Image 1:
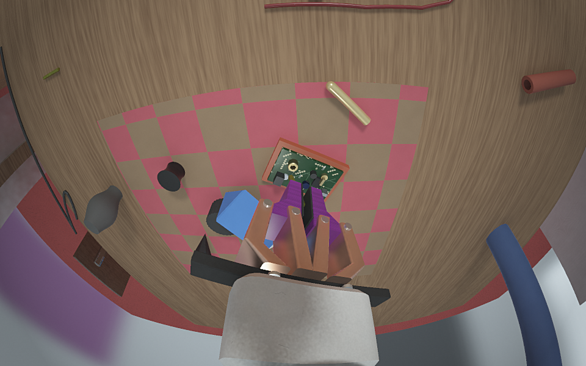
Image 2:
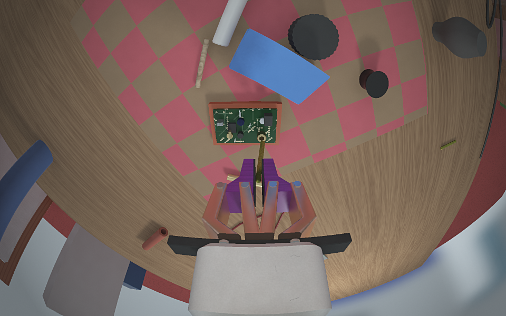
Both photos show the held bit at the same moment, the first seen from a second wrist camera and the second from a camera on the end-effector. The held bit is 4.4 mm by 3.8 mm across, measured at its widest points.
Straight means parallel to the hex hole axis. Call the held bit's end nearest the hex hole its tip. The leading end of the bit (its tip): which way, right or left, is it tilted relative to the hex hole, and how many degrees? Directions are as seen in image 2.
Right, 7.4°
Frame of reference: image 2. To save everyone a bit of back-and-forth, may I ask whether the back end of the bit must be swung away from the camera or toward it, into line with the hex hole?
Toward
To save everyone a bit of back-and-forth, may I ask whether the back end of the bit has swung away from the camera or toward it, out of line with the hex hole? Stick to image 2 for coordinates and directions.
Away
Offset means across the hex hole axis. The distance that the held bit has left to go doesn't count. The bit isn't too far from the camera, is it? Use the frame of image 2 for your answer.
No, it isn't.
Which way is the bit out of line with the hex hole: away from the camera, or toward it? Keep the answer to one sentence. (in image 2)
It is out of line toward the camera.
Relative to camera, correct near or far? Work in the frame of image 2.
Far
